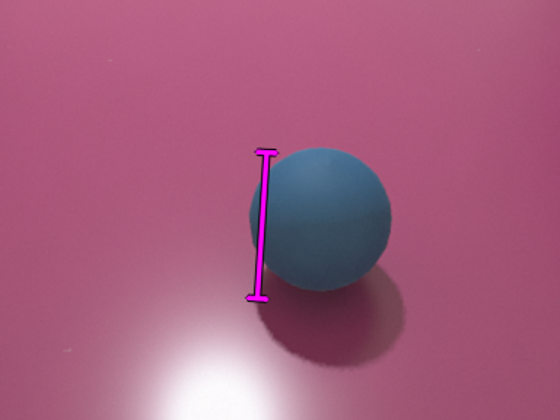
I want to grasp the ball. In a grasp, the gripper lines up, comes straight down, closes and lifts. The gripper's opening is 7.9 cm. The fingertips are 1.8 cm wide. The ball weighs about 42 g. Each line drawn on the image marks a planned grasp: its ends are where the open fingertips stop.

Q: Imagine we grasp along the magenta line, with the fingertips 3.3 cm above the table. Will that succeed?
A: No.
